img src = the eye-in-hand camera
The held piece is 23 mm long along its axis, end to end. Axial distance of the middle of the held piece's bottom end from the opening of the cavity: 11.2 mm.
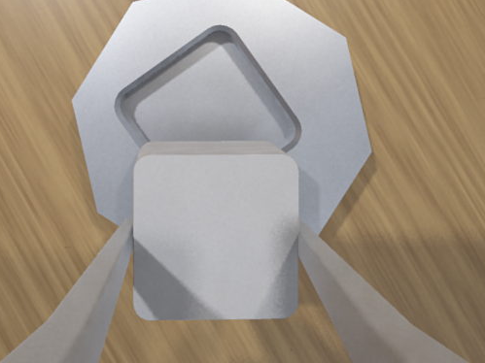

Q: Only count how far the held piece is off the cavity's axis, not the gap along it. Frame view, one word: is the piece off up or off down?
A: down

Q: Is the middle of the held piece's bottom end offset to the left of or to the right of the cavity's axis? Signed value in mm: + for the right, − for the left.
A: 0

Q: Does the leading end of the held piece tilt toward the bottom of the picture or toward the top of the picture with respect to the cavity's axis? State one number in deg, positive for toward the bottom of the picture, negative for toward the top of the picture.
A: -0.1

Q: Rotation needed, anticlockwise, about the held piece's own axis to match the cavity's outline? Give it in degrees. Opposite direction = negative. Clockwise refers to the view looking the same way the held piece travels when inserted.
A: 35.4

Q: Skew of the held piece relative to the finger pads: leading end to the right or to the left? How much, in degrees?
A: 2.9 degrees left
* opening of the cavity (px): [207, 118]
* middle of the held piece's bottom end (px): [208, 210]
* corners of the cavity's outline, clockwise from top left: [112, 102], [223, 23], [303, 134], [191, 213]
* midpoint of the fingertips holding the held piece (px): [212, 227]
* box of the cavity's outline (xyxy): [112, 23, 303, 213]
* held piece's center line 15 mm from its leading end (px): [213, 226]
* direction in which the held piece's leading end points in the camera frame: [-0.03, -0.01, 1.00]
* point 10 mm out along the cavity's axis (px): [208, 121]
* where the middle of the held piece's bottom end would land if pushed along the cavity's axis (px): [207, 200]
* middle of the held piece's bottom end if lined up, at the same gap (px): [208, 122]
